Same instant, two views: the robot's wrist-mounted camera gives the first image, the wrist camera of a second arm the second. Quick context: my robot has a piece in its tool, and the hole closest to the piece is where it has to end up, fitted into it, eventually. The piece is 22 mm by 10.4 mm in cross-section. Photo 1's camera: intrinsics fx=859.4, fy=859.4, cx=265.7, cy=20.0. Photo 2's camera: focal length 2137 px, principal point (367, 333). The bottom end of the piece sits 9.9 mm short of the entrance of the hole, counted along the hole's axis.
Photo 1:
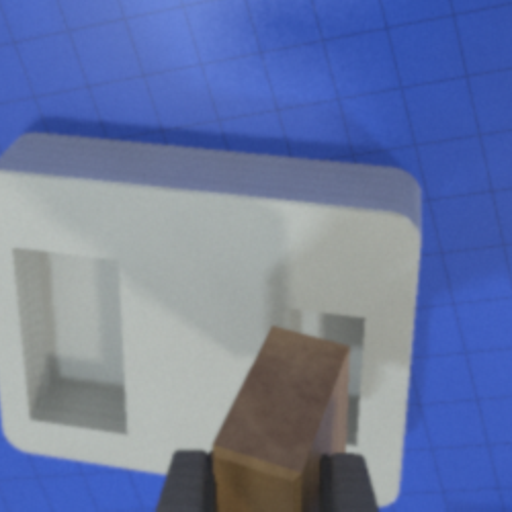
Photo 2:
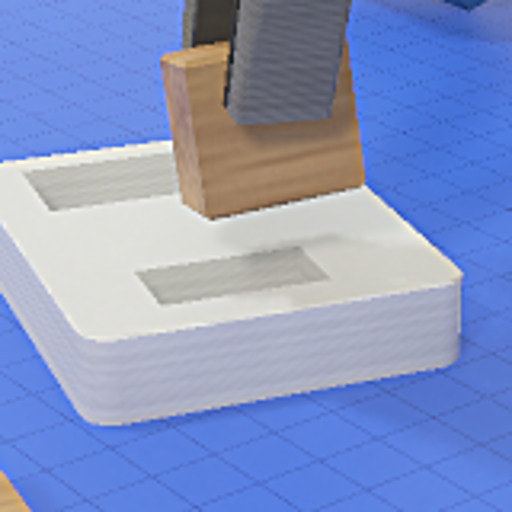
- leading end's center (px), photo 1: (311, 395)
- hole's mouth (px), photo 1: (320, 378)
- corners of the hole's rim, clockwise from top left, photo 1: (282, 307), (365, 317), (356, 446), (279, 434)
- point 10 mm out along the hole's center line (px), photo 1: (312, 431)
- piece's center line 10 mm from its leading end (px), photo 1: (286, 456)
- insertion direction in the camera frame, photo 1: [0.17, -0.33, 0.93]
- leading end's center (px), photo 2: (274, 198)
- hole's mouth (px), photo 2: (232, 275)
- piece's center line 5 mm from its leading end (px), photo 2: (268, 161)
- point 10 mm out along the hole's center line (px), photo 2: (231, 204)
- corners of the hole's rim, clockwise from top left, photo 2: (133, 271), (299, 246), (331, 279), (161, 306)
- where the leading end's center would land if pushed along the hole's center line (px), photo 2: (274, 267)
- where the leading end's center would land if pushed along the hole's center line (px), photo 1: (319, 344)

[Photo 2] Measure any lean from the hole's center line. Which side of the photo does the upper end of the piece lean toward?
The left.

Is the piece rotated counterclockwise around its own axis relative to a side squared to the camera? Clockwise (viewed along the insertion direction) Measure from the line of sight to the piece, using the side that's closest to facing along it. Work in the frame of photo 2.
yes

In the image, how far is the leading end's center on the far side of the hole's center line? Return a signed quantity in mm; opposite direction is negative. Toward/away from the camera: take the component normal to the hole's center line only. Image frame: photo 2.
2.4

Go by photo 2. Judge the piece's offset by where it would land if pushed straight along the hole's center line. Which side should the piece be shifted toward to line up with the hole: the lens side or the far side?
the lens side

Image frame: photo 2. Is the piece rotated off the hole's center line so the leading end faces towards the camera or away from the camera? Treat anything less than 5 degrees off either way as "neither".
towards

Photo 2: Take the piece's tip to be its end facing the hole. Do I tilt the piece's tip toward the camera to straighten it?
No.

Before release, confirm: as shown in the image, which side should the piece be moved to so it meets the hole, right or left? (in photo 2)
Left

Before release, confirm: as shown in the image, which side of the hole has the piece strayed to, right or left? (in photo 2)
Right

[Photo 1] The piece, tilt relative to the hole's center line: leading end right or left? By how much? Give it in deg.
10 degrees right

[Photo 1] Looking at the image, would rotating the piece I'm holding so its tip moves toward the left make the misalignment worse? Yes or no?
No

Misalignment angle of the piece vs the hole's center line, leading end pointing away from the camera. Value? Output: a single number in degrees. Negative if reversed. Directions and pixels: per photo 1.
-5

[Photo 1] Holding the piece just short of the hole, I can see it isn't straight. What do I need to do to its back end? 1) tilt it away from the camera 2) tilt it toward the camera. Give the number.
2
